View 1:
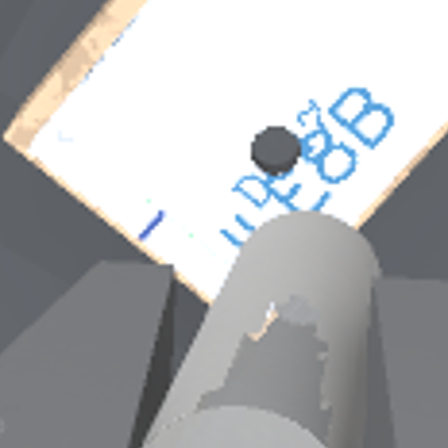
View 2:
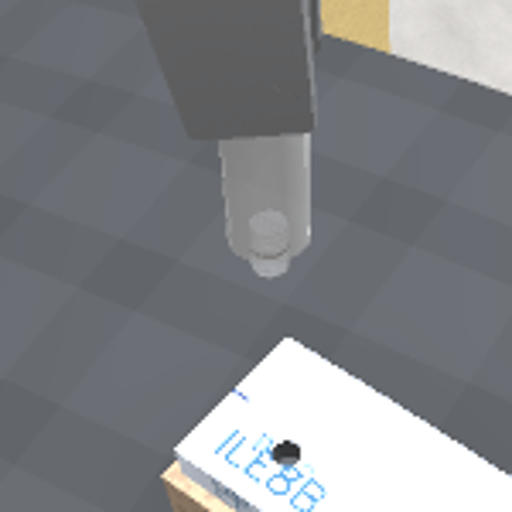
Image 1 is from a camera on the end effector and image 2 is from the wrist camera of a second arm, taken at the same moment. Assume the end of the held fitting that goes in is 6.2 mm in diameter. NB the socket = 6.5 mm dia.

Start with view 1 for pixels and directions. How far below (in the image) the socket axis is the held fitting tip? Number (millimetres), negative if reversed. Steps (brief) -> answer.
Tip at [310, 266], socket at [275, 150]
Gap along the axis ≈ 62.3 mm
Pushed straight in, it lands at [288, 133]
Its miss has a component of 17.5 px toward the top of the picture
Scale that way ≈ 7.71 px/mm
Offset = 17.5 / 7.71 = 2.3 mm
So: -2.3

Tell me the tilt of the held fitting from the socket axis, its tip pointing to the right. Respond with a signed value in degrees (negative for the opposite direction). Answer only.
6

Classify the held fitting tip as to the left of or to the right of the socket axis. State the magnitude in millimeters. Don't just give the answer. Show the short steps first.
Tip at [310, 266], socket at [275, 150]
Gap along the axis ≈ 62.3 mm
Pushed straight in, it lands at [288, 133]
Its miss has a component of 12.4 px to the right
Scale that way ≈ 7.9 px/mm
Offset = 12.4 / 7.9 = 1.6 mm
So: right, 1.6 mm

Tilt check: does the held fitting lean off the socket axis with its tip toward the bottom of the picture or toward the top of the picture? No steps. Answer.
down
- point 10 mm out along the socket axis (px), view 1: [277, 167]
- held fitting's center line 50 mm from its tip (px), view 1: [260, 435]
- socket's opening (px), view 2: [287, 453]
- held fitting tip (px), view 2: [270, 265]
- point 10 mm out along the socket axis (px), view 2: [283, 427]
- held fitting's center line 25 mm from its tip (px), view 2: [264, 147]
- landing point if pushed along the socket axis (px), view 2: [297, 459]

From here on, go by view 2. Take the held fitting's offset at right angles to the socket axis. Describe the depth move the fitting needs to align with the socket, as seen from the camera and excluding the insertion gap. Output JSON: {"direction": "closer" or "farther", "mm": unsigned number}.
{"direction": "farther", "mm": 1.8}

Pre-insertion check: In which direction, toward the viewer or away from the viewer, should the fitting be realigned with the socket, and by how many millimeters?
Away from the viewer, 1.8 mm
